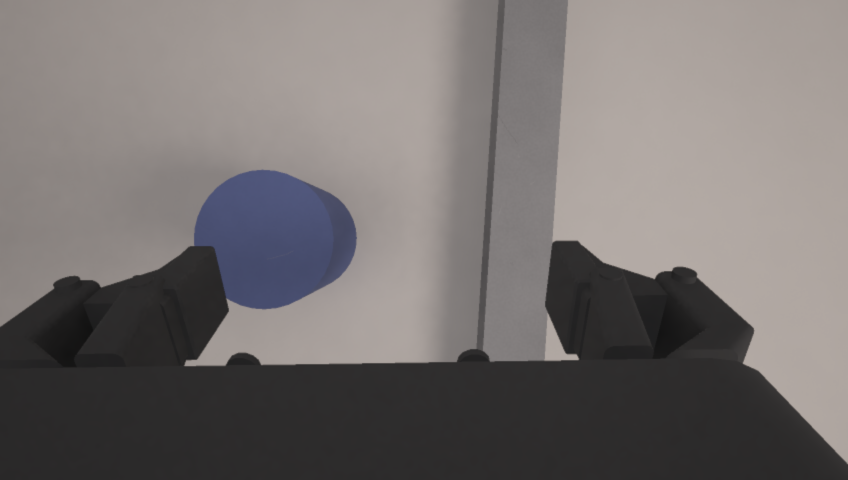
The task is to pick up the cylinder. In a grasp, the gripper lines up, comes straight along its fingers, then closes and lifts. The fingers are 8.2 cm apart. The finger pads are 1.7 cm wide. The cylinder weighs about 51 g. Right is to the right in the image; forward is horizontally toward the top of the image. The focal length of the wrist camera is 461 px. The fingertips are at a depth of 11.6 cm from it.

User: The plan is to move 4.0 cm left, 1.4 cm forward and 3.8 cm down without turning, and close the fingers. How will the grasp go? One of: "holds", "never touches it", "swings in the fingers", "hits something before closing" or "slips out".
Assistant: holds

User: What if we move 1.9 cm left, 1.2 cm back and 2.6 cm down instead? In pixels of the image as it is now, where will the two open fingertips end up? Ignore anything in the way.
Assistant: (198, 310) and (463, 306)
